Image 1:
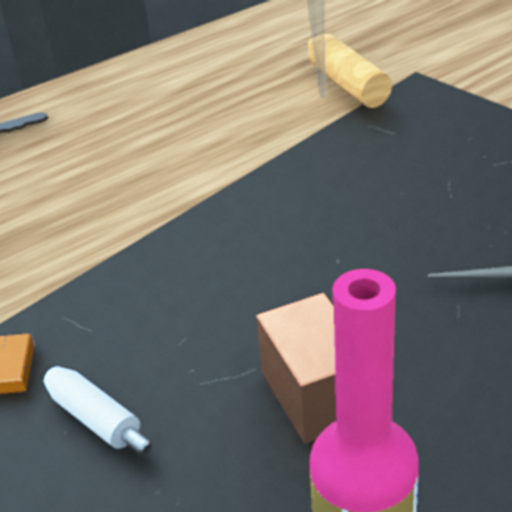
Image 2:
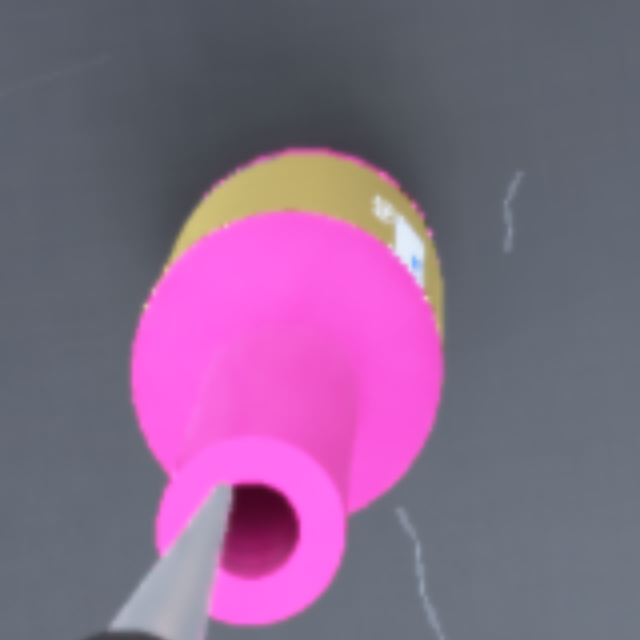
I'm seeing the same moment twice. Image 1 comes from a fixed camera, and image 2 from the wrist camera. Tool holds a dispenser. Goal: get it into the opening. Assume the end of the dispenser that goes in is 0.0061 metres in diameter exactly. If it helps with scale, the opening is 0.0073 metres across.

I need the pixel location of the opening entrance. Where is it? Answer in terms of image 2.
(251, 530)

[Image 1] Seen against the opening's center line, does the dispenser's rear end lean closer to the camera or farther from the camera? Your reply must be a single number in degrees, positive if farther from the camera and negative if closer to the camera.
-1.3

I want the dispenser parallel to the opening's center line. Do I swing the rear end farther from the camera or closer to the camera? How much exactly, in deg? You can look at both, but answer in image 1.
1.3 degrees farther

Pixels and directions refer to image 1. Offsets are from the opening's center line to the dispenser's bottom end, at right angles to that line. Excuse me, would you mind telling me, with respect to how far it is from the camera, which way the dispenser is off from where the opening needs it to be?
Too far from the camera

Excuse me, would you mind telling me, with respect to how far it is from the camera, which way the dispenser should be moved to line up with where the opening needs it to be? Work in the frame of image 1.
Nearer the camera

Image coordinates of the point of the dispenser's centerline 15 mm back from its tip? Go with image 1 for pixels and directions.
(317, 26)

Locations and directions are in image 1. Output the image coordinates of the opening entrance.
(364, 289)

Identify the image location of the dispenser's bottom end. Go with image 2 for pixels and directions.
(223, 491)

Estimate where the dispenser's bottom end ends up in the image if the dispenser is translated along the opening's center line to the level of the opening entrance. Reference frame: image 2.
(259, 357)

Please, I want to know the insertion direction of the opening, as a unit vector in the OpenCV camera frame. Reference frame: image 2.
[-0.04, 0.02, 1.00]

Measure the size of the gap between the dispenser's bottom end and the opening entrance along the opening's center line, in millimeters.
42.6

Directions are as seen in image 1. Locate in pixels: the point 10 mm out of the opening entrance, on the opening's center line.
(364, 253)

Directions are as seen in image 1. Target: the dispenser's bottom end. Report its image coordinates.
(322, 96)

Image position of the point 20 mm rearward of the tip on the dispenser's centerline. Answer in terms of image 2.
(186, 573)

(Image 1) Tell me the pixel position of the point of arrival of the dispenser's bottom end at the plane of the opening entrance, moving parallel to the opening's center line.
(327, 261)

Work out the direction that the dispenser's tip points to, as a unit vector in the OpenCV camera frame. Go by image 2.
[0.00, 0.03, 1.00]
